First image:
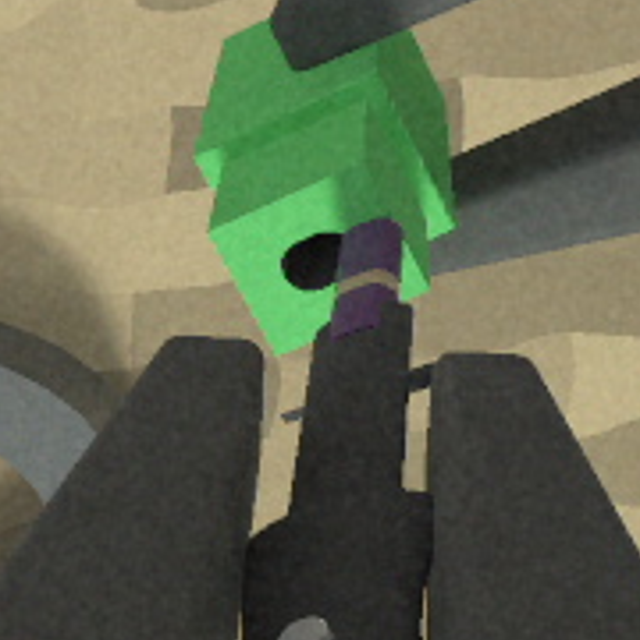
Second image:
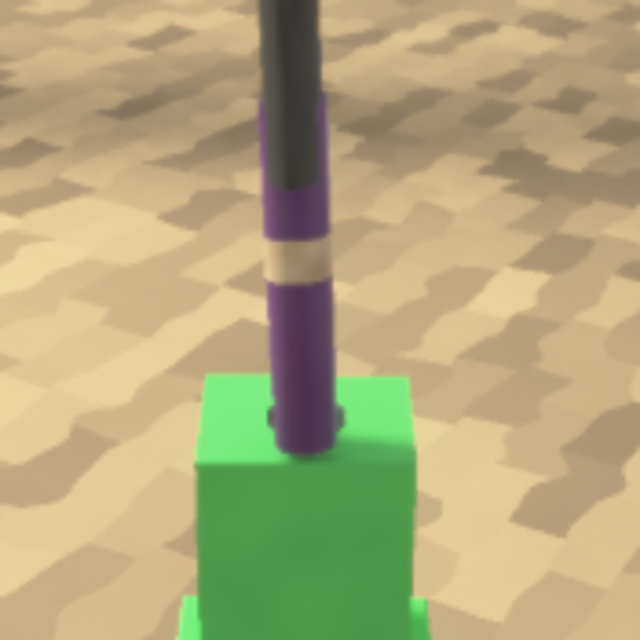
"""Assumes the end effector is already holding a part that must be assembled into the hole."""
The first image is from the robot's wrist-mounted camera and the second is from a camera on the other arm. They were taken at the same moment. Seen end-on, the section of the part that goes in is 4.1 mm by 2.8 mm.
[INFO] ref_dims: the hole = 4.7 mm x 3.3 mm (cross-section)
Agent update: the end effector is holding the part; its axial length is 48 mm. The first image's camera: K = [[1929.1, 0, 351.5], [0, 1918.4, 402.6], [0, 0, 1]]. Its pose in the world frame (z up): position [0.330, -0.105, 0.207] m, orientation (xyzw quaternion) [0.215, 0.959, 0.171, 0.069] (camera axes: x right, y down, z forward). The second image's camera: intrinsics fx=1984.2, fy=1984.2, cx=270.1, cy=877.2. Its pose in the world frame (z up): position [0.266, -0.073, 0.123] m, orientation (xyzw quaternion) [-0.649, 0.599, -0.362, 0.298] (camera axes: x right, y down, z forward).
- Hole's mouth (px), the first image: x=318, y=261
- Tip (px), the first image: x=372, y=239
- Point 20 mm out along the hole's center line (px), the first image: x=306, y=405
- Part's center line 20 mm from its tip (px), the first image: x=355, y=403
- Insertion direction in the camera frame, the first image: [0.02, -0.46, 0.89]
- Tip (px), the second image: x=306, y=441
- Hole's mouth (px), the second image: x=306, y=416
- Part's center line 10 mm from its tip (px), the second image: x=296, y=206
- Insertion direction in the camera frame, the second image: [0.00, 0.83, 0.55]
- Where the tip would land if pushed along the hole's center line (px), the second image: x=306, y=447
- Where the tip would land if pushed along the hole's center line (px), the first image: x=372, y=237
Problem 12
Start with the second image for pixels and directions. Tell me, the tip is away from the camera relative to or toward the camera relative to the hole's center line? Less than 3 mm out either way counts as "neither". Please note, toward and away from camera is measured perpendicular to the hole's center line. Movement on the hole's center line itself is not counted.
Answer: Toward
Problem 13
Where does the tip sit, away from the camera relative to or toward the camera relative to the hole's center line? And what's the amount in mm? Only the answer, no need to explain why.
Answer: 3.8 mm toward
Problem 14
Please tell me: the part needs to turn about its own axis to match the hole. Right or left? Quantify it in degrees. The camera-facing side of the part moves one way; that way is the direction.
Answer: 2.9° right
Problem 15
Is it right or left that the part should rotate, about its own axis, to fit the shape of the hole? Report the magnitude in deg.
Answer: 2.9° right
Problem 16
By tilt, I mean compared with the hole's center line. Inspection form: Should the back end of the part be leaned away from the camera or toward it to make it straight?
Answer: The back end should be leaned 3.8° toward the camera.
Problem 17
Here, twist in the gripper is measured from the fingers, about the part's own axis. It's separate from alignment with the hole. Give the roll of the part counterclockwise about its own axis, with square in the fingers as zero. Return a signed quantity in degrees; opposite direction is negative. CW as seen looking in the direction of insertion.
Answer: 26.3
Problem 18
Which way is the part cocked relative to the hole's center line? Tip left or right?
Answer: Right
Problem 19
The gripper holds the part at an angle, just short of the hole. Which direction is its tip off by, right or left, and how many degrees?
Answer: Right, 2.7 degrees
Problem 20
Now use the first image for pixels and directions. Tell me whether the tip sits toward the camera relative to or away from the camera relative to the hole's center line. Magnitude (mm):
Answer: 1.9 mm toward
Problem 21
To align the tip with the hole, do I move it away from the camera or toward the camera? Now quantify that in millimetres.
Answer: 1.9 mm away
